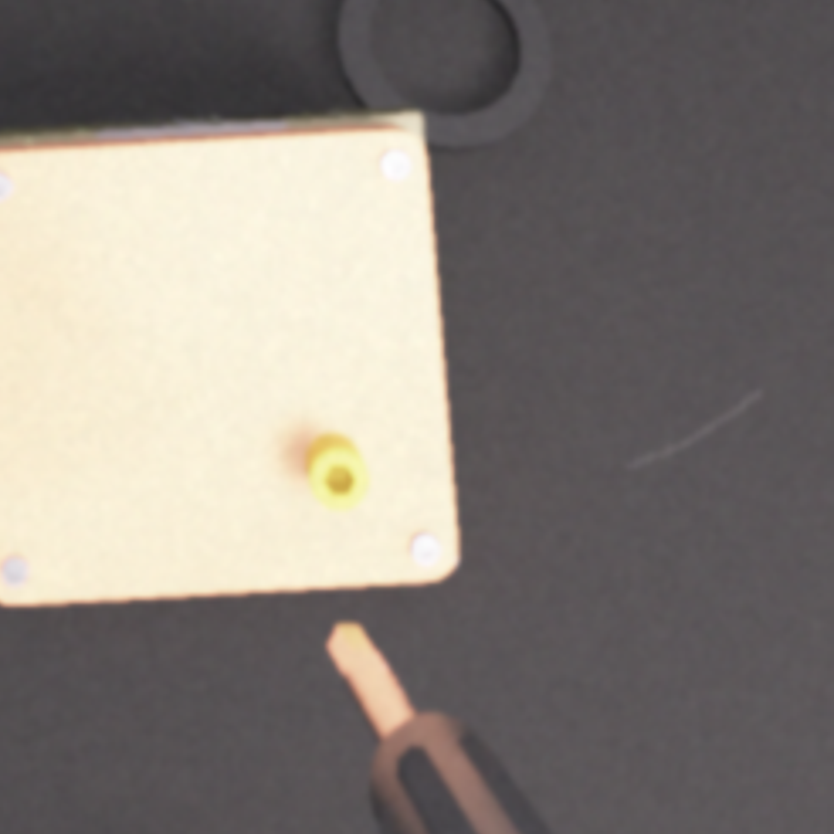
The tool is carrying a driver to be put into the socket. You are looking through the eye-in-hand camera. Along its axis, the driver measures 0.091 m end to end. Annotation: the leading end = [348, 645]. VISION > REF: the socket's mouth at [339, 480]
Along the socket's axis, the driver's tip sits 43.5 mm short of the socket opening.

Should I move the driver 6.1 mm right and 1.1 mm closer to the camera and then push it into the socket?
Not yet. Tilt the driver's back end 6° left and 10° farther from the camera, pivoting on its leading end. Turn it 3° counterclockwise, as seen from its back end. Then make that move, and push it straight in.
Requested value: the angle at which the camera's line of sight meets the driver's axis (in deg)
19
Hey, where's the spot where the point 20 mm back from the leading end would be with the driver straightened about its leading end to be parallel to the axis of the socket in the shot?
[375, 739]
